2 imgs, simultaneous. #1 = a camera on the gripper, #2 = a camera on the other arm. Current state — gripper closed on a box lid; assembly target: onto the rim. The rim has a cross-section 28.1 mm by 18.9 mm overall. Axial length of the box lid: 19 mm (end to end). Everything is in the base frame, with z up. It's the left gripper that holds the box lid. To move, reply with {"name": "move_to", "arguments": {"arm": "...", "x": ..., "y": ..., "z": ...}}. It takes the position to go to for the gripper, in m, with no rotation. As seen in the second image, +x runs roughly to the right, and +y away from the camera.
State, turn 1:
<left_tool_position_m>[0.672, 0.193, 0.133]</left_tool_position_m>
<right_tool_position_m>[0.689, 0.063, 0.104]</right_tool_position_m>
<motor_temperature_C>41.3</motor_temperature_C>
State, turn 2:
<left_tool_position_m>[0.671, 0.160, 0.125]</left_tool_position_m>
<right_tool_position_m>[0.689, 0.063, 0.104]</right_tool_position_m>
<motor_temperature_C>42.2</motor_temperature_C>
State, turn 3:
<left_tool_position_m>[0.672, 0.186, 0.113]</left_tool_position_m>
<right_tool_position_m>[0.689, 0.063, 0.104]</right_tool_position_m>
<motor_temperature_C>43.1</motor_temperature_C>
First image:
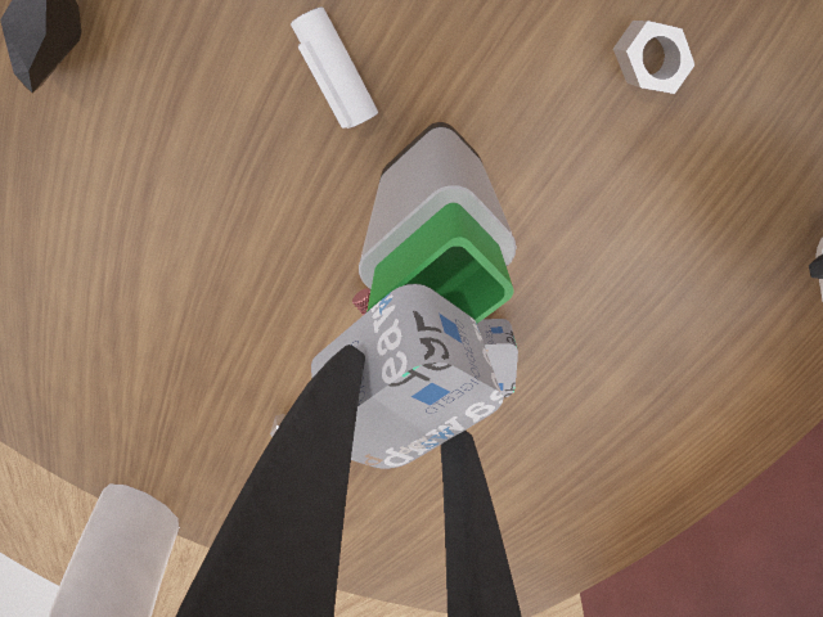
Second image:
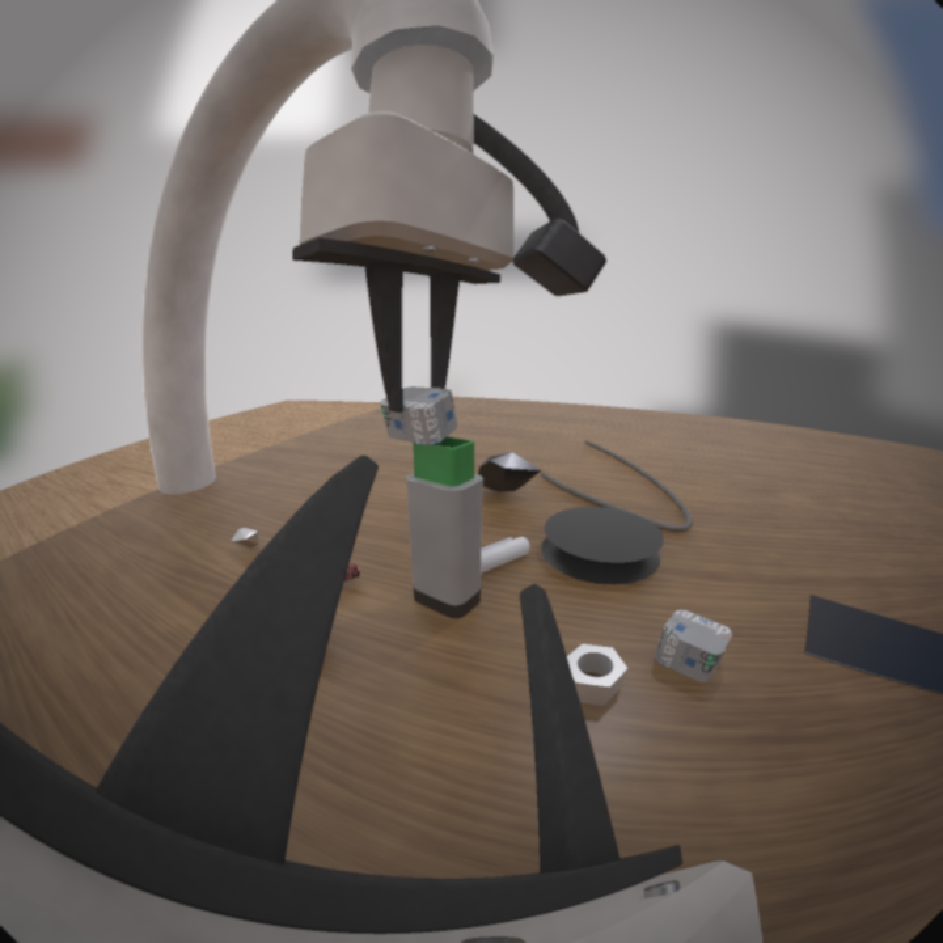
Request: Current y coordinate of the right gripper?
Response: 0.063 m
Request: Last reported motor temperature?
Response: 43.1 C
